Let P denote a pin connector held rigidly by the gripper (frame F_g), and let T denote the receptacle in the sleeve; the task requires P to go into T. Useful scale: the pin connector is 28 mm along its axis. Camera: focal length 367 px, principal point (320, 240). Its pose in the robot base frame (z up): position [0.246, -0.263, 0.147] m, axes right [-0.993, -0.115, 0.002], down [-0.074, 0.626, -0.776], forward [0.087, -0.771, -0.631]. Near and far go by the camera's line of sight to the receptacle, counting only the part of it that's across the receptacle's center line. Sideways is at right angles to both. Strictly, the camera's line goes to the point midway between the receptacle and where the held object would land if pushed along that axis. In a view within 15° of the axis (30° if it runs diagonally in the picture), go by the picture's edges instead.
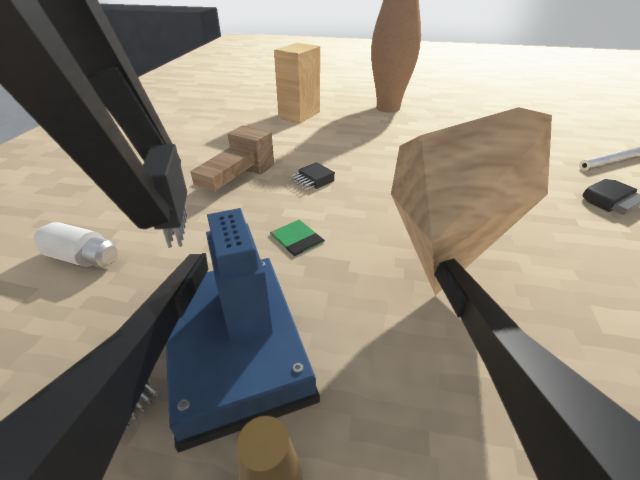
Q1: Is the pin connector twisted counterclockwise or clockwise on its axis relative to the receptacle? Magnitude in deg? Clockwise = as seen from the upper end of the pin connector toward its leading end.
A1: clockwise, 10°
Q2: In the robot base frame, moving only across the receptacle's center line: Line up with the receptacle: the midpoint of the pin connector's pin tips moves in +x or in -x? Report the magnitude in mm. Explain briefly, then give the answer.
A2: Move right ≈ 17.4 mm, along [-0.88, -0.47, 0.00]
Move away from the camera ≈ -4.4 mm, along [0.47, -0.88, 0.00]
x: 17.4 × -0.88 + -4.4 × 0.47 = -17.4 mm
Final answer: -x, 17.4 mm
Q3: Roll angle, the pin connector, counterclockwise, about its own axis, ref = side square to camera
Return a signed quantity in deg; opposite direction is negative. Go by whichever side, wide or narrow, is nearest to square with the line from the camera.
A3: -15
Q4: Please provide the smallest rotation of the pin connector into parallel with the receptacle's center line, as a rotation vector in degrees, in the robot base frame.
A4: [0, 1, 0]
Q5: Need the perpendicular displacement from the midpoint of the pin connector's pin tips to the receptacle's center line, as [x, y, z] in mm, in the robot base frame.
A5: [-17.4, -4.4, 0.0]
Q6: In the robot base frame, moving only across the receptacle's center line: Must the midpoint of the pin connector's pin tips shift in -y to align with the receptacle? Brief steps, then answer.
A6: Move right ≈ 17.4 mm, along [-0.88, -0.47, 0.00]
Move away from the camera ≈ -4.4 mm, along [0.47, -0.88, 0.00]
y: 17.4 × -0.47 + -4.4 × -0.88 = -4.3 mm
Final answer: yes
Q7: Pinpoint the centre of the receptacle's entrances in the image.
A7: (229, 230)
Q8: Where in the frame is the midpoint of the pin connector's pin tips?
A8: (178, 230)
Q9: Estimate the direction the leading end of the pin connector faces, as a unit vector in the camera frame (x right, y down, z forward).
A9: [-0.01, 0.78, 0.63]
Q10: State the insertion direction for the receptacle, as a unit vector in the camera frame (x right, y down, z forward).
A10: [0.00, 0.78, 0.63]
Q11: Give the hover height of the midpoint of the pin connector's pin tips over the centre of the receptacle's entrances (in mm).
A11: 1.5 mm
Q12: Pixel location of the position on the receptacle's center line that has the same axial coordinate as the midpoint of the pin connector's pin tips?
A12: (228, 227)
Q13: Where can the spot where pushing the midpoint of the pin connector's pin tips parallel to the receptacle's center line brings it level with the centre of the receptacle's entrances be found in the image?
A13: (179, 234)
